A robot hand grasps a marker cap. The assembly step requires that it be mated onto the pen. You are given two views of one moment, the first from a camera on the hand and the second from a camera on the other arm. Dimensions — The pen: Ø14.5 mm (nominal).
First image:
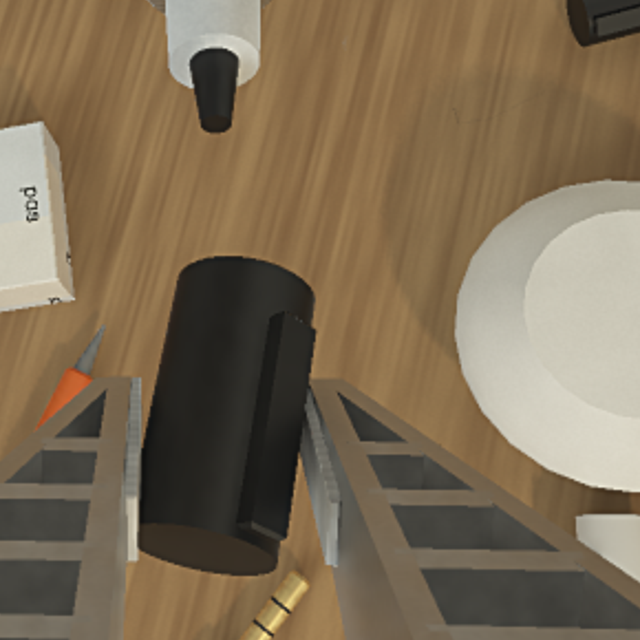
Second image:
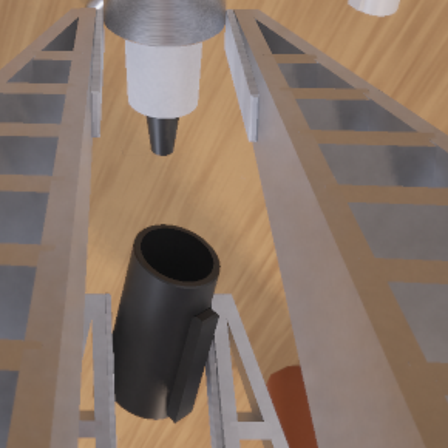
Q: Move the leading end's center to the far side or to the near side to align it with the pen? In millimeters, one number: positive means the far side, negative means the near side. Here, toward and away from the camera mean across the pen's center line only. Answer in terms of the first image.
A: -1.5
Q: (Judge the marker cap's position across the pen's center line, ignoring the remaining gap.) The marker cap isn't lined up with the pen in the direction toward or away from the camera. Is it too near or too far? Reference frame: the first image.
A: Too far
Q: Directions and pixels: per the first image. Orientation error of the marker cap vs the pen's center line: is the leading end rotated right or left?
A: right
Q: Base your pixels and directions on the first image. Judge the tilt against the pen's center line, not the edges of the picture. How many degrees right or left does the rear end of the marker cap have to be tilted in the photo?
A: 11° right.
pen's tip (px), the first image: (216, 124)
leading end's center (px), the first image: (245, 289)
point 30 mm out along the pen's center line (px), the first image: (221, 316)
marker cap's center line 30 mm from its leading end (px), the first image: (206, 512)
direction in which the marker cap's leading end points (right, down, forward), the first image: [0.23, -0.85, 0.47]
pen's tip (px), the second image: (162, 149)
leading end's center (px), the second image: (176, 253)
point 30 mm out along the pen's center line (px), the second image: (161, 276)
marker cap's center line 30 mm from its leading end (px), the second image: (148, 365)
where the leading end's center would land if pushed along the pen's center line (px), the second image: (178, 145)
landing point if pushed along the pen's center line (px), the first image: (239, 129)
